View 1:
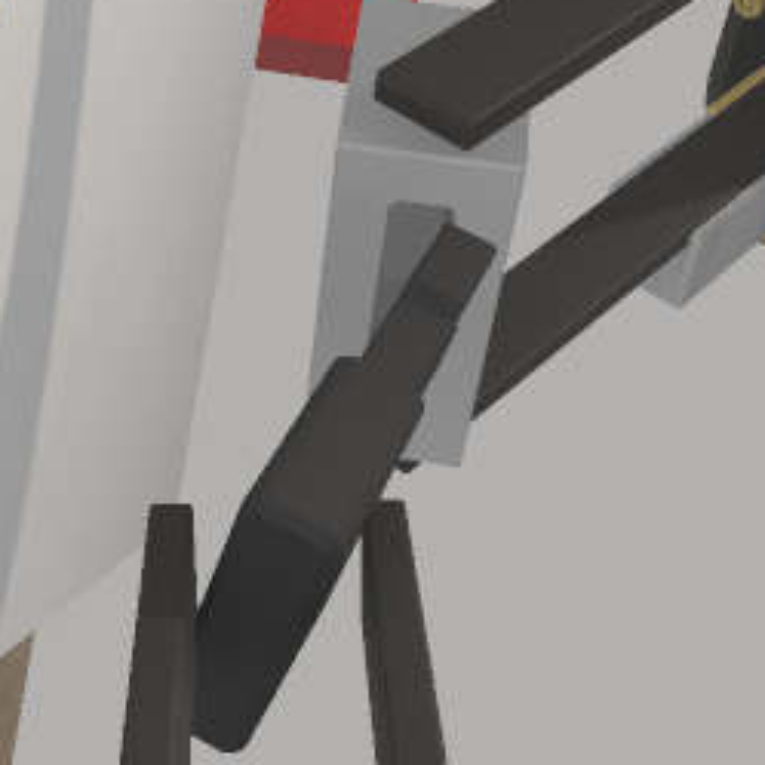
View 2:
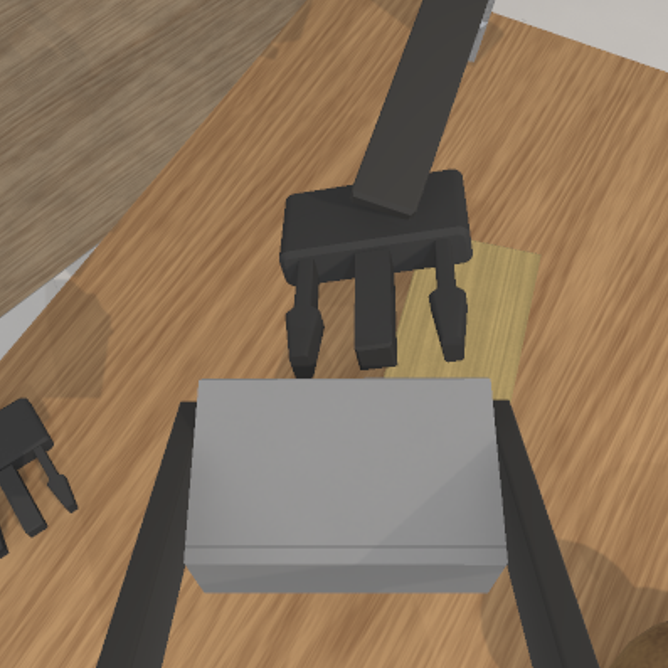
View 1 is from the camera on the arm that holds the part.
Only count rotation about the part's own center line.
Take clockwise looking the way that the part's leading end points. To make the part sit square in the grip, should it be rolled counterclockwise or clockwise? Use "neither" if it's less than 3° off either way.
counterclockwise
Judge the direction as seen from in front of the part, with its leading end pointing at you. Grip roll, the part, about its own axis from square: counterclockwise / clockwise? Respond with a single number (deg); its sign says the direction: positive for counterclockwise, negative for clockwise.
17
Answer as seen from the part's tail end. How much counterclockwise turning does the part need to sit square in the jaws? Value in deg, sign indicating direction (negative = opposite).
17
